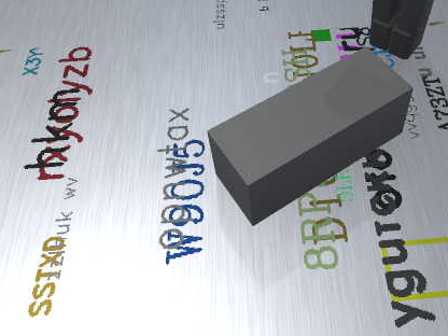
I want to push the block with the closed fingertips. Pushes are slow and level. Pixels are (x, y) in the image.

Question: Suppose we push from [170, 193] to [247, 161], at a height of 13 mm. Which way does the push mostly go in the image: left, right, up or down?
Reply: right

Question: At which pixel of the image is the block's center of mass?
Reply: [312, 131]

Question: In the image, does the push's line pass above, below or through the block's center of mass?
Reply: Through it

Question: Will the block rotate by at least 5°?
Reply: No.
